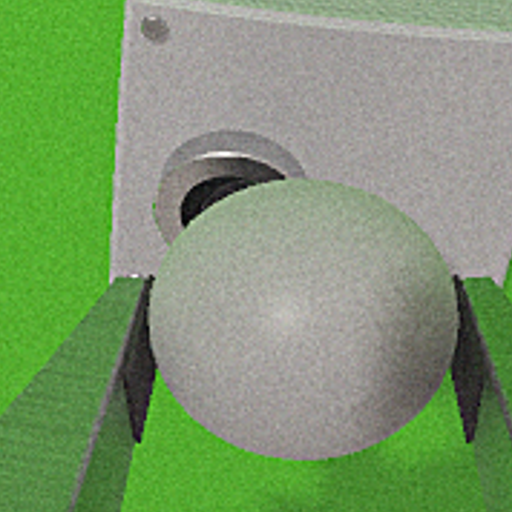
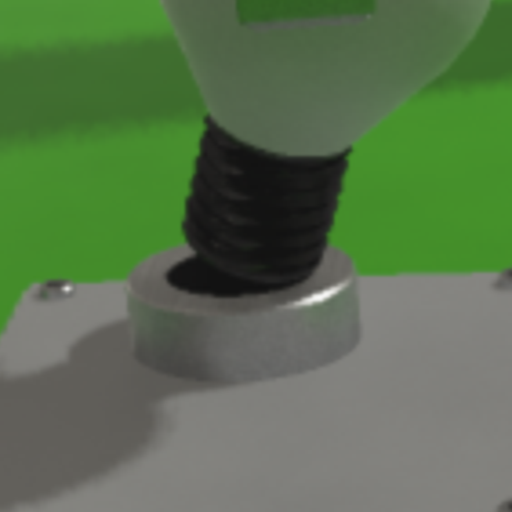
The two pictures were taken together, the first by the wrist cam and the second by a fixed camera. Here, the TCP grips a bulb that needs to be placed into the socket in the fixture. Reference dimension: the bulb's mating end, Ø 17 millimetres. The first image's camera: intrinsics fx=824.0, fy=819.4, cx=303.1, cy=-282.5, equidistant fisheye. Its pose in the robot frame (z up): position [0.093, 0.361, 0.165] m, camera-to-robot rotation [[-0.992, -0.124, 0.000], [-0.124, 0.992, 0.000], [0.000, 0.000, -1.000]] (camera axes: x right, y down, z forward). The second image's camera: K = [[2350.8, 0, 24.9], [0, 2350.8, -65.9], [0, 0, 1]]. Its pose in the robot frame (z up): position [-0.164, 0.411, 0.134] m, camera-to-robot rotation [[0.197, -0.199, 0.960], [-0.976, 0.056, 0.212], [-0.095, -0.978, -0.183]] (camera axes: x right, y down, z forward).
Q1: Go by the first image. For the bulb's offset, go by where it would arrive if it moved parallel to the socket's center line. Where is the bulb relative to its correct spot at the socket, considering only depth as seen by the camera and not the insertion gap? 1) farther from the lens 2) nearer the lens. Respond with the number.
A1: 2
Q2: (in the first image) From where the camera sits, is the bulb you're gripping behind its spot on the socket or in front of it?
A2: In front
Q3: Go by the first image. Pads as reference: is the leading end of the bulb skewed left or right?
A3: Left
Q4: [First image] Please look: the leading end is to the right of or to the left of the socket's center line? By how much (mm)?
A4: 3 mm right
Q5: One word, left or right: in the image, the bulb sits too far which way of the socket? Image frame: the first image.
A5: right
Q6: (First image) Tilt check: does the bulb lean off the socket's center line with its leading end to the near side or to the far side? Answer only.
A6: Far side
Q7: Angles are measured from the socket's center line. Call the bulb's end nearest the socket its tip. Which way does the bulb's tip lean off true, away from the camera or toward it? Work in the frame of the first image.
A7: Away
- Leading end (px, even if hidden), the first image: (246, 223)
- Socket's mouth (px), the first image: (230, 217)
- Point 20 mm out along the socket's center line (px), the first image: (220, 287)
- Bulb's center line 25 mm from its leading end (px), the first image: (279, 279)
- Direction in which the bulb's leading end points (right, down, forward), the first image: [-0.24, 0.27, 0.93]
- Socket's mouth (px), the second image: (240, 271)
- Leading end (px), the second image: (252, 243)
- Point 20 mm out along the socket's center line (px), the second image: (226, 104)
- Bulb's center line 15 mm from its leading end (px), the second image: (278, 131)
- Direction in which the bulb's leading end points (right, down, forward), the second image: [-0.16, 0.89, 0.43]
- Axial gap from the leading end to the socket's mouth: 4 mm
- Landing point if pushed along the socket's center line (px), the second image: (255, 278)
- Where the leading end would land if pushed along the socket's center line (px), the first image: (248, 210)
